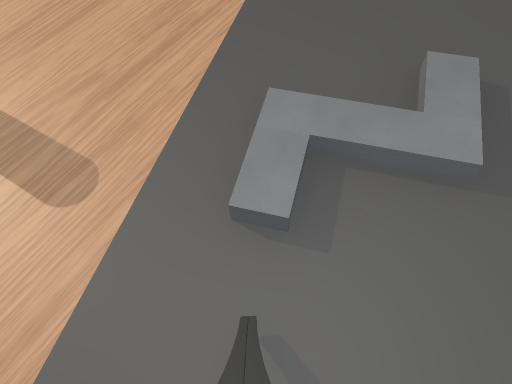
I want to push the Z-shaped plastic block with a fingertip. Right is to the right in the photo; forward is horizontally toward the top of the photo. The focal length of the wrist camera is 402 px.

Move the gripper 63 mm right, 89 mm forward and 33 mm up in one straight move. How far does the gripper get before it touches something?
All the way

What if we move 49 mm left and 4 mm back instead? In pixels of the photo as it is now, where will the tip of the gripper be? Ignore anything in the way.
(128, 331)

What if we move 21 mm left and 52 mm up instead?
(170, 273)

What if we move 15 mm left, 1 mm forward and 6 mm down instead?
(214, 320)

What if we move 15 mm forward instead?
(249, 284)

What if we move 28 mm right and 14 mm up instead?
(320, 308)
